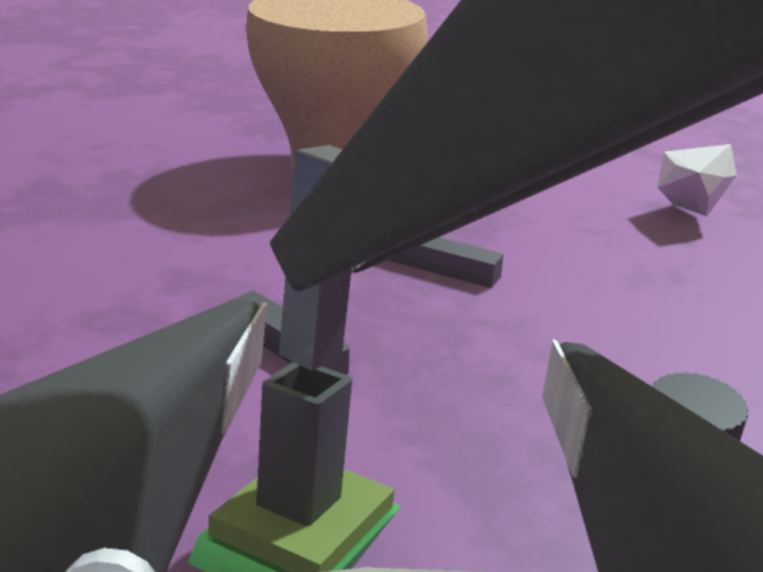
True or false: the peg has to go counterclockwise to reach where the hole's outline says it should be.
True.
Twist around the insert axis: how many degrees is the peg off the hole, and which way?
10°, clockwise
